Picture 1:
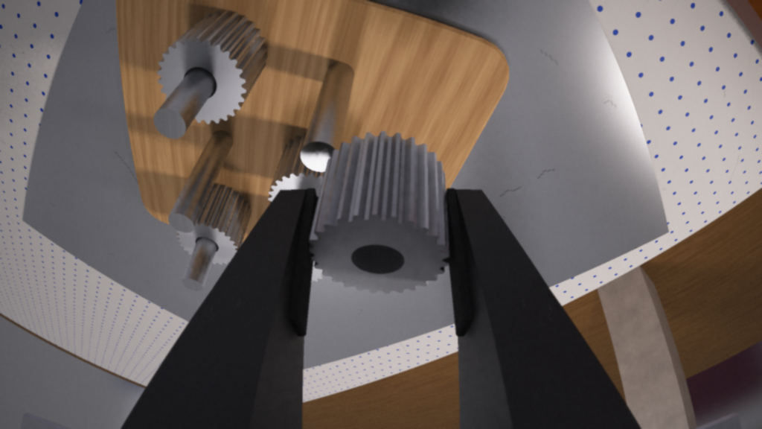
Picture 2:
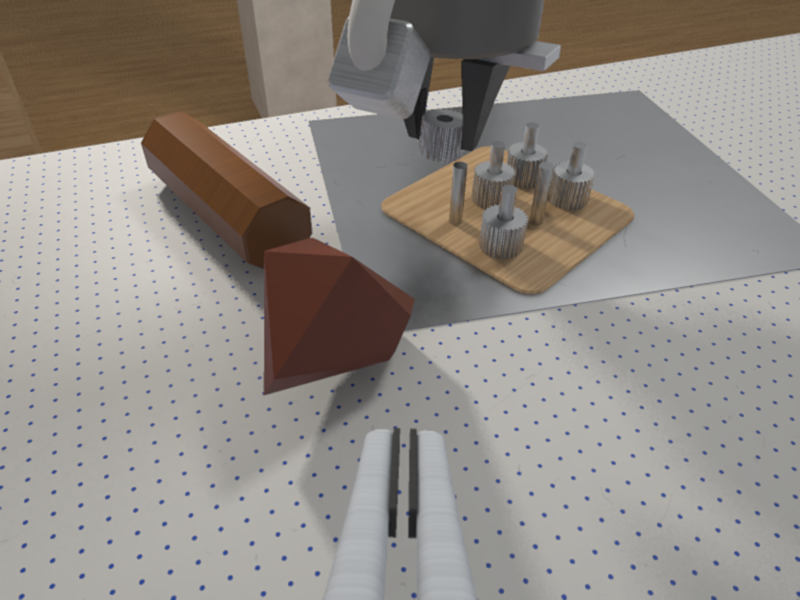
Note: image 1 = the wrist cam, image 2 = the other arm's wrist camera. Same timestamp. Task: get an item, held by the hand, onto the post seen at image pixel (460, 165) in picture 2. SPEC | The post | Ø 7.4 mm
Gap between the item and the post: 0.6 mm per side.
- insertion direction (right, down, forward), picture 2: [-0.01, 0.74, 0.68]
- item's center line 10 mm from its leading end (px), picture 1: (381, 219)
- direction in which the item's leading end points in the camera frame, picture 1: [0.07, -0.77, 0.64]
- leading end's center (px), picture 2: (440, 152)
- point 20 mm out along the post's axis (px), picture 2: (463, 128)
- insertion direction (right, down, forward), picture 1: [0.03, -0.74, 0.68]
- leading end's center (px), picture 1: (384, 178)
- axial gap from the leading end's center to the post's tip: 2.5 mm

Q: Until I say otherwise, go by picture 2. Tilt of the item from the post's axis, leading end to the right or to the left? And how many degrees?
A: 3.0° left

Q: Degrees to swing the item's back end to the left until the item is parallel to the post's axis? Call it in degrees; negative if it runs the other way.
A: 3.0
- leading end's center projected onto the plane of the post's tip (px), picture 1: (385, 169)
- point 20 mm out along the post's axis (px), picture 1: (301, 238)

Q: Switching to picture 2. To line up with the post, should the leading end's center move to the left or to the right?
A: right

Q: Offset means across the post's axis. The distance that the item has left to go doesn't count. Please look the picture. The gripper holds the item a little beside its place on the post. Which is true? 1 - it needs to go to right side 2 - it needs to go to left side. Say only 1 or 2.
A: 1
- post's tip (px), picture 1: (319, 156)

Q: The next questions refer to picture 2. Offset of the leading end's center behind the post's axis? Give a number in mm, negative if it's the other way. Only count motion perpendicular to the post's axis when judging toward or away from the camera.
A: 7.5

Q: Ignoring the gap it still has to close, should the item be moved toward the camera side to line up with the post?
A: Yes

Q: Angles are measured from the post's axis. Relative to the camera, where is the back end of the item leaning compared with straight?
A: Away from the camera

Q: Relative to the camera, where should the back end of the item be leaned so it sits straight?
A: Toward the camera
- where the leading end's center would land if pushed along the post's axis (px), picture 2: (440, 156)
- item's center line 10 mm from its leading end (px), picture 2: (443, 134)

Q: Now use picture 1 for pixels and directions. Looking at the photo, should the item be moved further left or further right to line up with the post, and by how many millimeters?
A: Further left, 12.8 mm

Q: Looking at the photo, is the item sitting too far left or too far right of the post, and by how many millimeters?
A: Too far right, 12.8 mm
